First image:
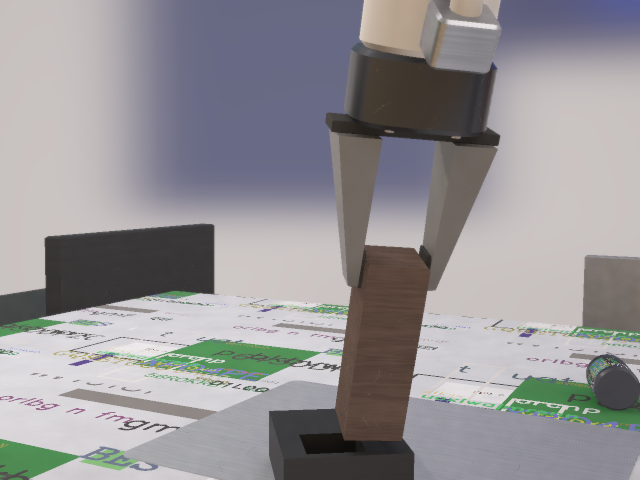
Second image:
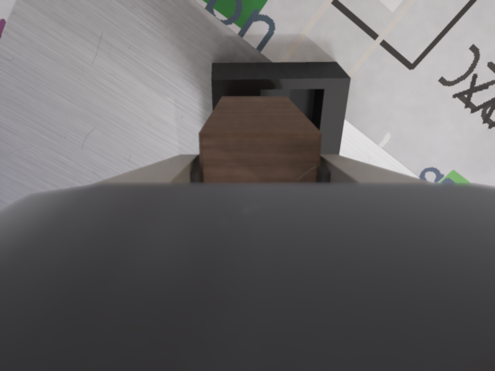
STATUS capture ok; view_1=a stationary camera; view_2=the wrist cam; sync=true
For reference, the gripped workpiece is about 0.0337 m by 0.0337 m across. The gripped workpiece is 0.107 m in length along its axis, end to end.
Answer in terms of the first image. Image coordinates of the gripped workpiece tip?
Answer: (367, 425)
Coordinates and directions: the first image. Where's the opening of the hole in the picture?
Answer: (332, 442)
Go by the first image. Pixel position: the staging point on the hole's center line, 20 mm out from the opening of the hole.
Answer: (332, 409)
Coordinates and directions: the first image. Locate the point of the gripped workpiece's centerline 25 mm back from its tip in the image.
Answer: (373, 388)
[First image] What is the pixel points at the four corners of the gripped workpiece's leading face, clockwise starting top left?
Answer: (336, 410), (387, 412), (399, 441), (345, 440)
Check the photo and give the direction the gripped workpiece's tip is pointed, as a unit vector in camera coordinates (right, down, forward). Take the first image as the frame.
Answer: [-0.11, 0.94, 0.32]
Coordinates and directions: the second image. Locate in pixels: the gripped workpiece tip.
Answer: (254, 128)
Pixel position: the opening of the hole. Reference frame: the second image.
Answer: (290, 119)
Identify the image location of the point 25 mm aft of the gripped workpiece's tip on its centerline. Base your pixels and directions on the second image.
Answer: (255, 137)
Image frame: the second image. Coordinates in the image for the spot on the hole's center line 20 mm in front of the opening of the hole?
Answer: (296, 135)
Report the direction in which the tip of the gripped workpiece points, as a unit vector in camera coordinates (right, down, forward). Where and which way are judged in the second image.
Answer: [0.00, -0.31, 0.95]
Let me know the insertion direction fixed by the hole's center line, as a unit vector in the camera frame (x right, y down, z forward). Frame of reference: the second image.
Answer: [-0.07, -0.55, 0.84]
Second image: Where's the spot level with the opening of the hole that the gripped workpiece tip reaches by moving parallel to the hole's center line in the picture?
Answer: (253, 121)
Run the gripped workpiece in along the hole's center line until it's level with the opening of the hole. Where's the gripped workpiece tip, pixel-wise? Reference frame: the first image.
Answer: (367, 441)
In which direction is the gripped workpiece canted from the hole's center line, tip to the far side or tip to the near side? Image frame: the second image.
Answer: Far side
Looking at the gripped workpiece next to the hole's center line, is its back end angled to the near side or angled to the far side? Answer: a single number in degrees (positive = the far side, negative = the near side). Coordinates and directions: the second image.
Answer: -16
